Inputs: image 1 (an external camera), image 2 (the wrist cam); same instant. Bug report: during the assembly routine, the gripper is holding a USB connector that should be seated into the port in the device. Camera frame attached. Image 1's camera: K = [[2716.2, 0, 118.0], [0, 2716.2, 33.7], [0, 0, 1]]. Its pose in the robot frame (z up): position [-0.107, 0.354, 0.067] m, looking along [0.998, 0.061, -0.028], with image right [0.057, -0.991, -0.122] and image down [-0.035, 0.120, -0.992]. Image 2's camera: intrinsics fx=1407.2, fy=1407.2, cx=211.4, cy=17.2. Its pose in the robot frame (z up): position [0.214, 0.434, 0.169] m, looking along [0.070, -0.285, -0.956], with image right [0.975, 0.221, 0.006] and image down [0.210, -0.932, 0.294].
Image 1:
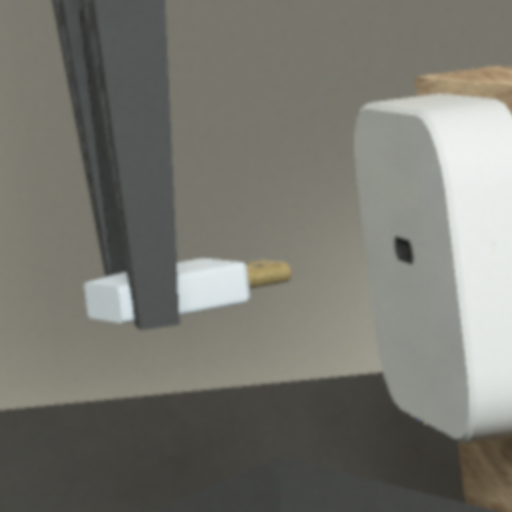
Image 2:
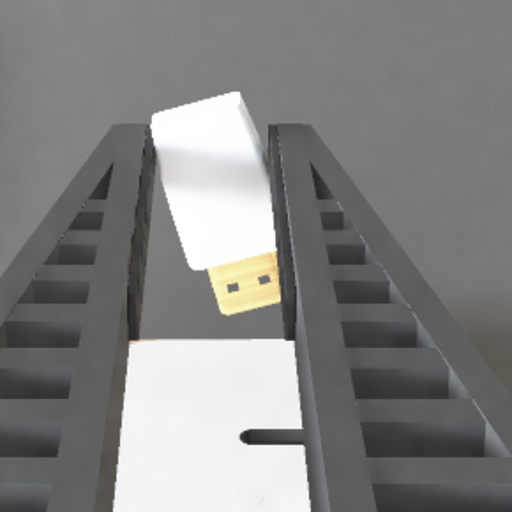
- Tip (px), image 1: [276, 270]
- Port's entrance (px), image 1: [403, 250]
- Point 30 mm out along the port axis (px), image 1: [176, 282]
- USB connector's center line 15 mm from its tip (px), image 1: [171, 289]
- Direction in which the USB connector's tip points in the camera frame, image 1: [0.89, -0.12, 0.43]
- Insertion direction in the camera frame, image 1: [0.98, -0.13, 0.16]
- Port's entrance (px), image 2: [277, 437]
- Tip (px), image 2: [256, 303]
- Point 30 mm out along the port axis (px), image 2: [281, 202]
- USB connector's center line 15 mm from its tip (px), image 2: [219, 187]
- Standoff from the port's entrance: 17.5 mm
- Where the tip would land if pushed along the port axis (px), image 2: [254, 437]
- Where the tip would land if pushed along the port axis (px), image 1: [409, 251]

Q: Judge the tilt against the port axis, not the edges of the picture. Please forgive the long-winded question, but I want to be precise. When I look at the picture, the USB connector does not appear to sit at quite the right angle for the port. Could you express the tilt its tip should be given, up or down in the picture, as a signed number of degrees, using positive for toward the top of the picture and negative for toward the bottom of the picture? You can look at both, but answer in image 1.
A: -2°

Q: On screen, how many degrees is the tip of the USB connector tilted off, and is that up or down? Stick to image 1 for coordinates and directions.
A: 2°, up

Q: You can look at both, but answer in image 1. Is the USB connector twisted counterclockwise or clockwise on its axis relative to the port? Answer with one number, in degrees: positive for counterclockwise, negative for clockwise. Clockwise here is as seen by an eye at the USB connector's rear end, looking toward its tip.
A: 0

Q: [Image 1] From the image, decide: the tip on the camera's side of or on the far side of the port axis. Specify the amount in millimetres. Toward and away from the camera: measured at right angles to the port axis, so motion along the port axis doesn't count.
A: 2.7 mm to the camera's side

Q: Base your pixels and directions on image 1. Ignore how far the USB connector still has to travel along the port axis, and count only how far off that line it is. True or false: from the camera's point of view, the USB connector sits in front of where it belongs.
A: True

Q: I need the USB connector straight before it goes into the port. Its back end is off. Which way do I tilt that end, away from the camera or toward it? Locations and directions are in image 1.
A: Away from the camera.

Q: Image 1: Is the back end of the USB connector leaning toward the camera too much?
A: Yes

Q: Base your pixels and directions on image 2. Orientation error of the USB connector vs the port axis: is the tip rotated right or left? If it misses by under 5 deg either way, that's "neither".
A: Right

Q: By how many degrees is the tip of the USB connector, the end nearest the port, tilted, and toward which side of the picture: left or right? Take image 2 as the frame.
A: 16° to the right
